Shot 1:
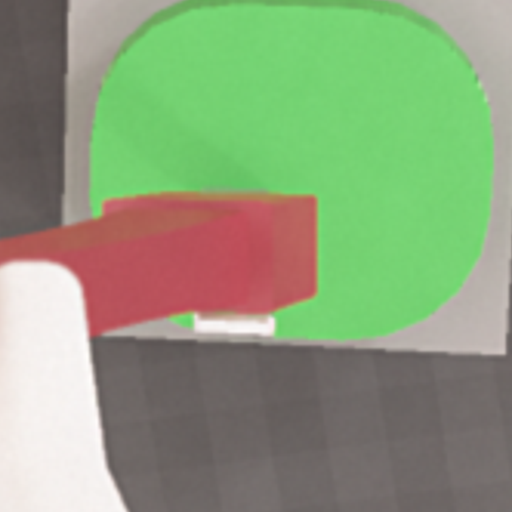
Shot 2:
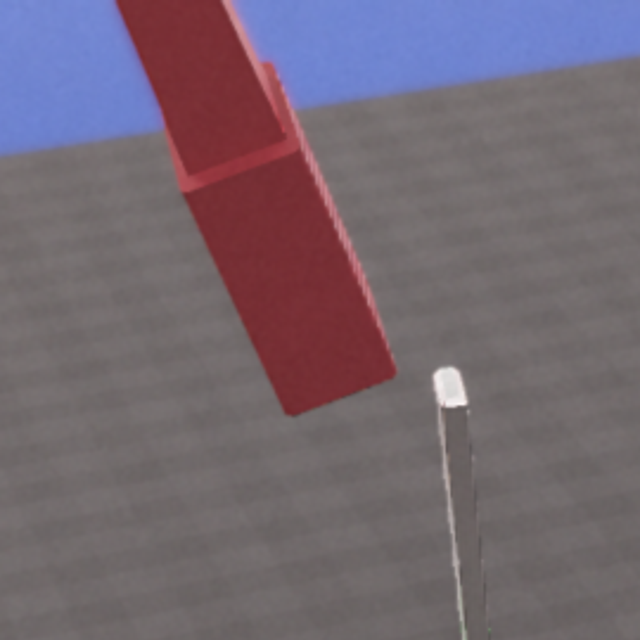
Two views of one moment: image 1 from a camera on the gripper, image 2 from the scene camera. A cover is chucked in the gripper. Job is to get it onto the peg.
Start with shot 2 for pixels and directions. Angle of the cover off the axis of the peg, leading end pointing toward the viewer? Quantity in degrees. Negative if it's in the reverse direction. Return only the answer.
-13
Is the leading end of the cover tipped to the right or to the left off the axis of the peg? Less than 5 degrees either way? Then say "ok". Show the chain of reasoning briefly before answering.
Leading end at [329, 351]
20 mm back along its center line: [212, 91]
If it were straight, that would be at [291, 47]
The difference has a component of 80.9 px to the left
At about 16.78 px/mm, that's 80.9 / 16.78 = 4.8 mm
Its rear end leans asin(4.8 / 20) = 14° that way, so its leading end points to the right
=> Right
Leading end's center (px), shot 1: [237, 244]
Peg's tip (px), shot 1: [233, 327]
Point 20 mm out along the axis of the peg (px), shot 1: [232, 424]
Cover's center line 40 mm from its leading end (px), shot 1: [107, 273]
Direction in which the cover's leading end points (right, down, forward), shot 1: [0.31, 0.03, 0.95]
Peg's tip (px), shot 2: [449, 382]
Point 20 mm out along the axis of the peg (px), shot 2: [418, 85]
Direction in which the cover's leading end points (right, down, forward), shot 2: [0.23, 0.71, 0.67]
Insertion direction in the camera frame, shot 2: [0.03, 0.88, 0.48]
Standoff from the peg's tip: 3.1 mm
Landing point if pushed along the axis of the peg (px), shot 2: [334, 395]
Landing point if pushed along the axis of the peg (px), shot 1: [237, 231]
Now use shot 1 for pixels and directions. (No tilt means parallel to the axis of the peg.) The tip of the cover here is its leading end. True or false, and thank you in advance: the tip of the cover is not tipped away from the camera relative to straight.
False
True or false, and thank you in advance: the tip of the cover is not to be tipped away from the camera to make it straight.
True
